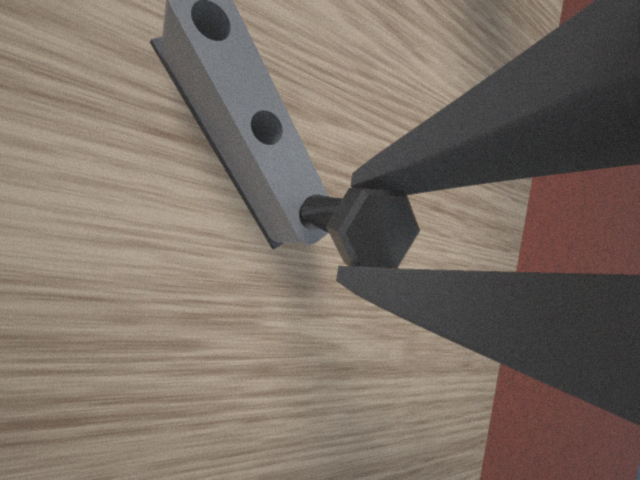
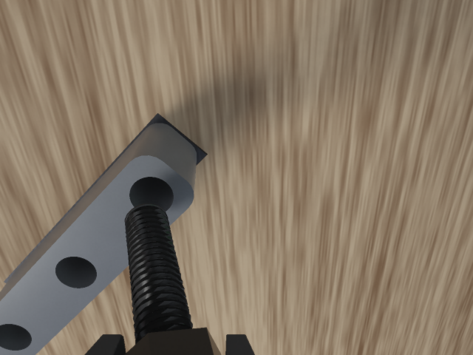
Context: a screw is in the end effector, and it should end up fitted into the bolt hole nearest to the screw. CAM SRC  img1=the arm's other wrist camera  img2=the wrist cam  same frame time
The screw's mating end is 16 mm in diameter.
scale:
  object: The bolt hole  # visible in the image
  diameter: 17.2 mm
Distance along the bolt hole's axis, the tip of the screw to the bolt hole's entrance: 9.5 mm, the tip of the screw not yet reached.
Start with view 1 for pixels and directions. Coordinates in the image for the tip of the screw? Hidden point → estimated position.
[315, 209]
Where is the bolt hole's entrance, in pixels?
[312, 214]
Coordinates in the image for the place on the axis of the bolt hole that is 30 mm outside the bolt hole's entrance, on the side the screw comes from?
[345, 211]
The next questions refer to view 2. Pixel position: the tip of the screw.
[146, 218]
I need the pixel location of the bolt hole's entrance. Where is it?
[151, 196]
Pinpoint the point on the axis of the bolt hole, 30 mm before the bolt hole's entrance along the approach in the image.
[138, 240]
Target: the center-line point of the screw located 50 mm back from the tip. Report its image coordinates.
[165, 338]
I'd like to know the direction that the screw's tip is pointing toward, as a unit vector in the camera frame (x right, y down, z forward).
[-0.29, -0.56, 0.77]
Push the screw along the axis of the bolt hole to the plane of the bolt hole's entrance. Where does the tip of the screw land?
[149, 206]
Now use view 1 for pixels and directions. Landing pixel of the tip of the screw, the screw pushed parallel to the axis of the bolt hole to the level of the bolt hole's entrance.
[306, 210]
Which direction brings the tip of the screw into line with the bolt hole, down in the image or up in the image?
Down
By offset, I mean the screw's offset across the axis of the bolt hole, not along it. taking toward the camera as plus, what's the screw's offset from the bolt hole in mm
+4 mm
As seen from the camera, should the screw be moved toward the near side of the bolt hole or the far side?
far
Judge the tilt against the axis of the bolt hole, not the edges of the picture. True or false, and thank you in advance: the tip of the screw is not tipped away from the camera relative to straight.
False
